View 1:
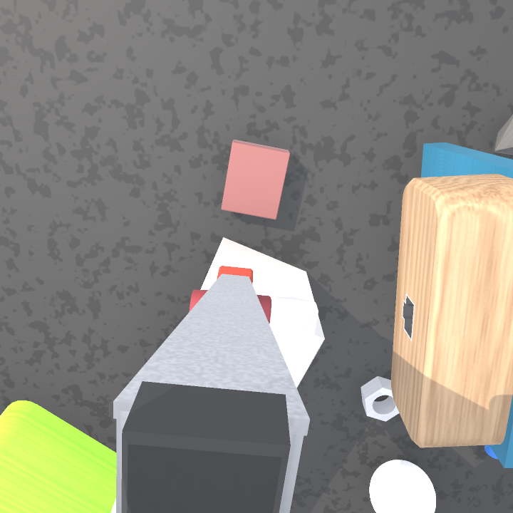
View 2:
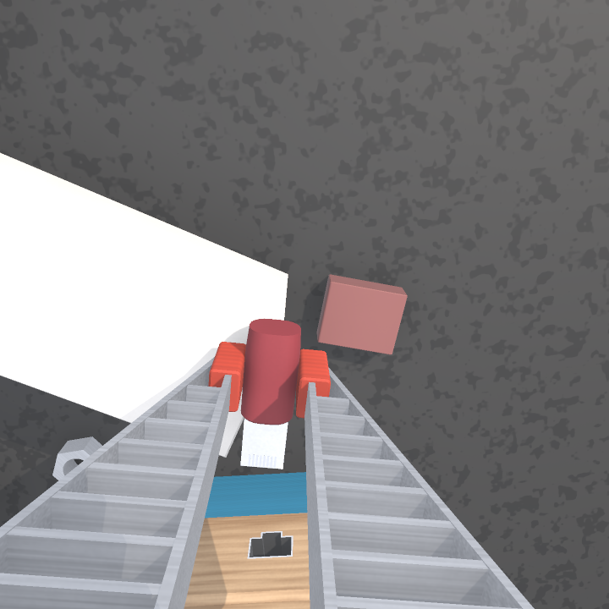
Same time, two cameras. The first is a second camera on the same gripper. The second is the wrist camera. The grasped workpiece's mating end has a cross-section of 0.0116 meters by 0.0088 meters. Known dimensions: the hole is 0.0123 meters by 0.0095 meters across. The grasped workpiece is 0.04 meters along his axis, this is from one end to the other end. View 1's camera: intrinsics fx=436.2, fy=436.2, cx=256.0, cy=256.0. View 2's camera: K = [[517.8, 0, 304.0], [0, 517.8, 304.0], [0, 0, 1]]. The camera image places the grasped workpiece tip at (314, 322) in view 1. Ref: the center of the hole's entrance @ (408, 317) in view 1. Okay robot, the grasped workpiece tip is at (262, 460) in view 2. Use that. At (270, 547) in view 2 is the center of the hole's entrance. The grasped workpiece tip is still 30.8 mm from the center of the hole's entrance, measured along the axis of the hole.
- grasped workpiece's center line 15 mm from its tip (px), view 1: (268, 318)
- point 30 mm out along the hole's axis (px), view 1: (316, 321)
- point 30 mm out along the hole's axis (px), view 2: (262, 461)
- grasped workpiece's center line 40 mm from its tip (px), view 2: (275, 327)
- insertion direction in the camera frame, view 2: [0.06, 0.95, 0.31]
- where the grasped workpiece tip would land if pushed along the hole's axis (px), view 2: (270, 548)
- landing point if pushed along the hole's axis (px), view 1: (409, 318)
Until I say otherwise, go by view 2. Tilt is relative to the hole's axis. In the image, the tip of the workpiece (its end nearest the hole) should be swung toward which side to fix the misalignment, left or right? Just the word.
right
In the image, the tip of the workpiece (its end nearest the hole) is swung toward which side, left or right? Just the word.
left
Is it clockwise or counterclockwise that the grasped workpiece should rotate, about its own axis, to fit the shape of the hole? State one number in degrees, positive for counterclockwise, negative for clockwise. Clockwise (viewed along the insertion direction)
-1
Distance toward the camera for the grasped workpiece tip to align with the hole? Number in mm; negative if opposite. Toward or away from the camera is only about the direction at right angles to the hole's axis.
-1
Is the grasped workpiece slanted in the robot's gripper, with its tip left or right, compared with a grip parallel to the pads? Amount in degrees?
0 degrees
